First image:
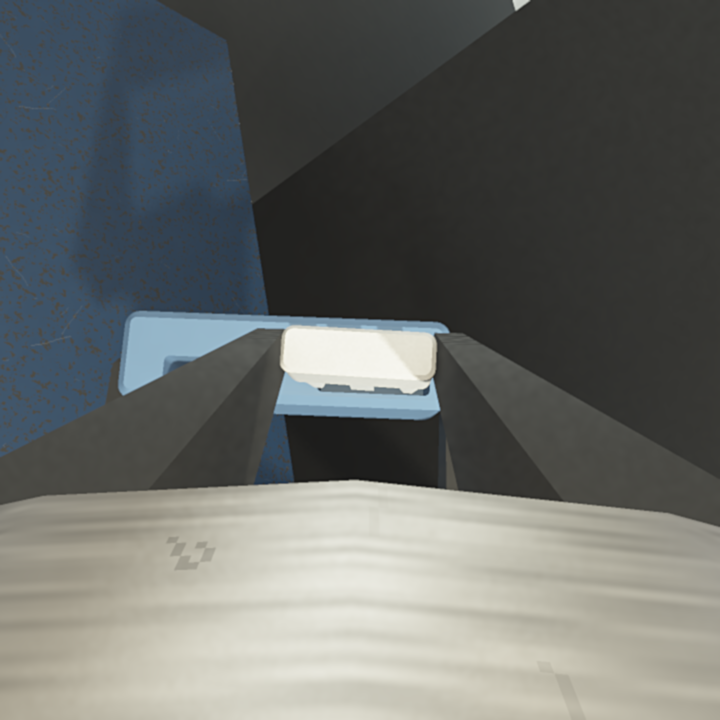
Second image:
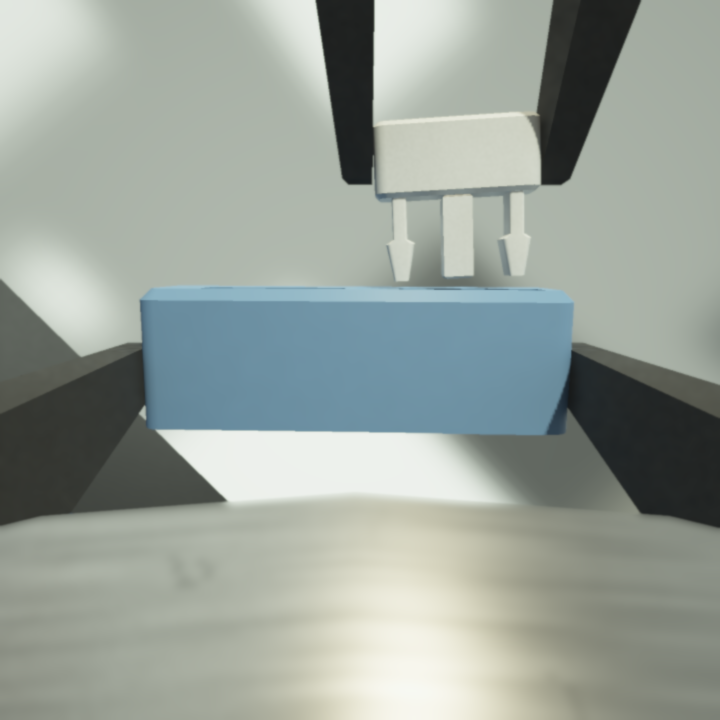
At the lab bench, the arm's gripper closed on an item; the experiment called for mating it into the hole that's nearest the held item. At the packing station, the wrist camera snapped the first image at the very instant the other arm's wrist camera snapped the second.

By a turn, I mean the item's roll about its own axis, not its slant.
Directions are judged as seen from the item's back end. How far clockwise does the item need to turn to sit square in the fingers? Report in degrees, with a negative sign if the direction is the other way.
-2

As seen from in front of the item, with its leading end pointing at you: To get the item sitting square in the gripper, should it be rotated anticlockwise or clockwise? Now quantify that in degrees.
2 deg clockwise

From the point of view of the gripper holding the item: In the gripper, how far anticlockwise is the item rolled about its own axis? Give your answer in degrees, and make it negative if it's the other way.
-2

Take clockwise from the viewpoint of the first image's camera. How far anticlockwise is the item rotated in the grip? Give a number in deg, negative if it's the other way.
-2
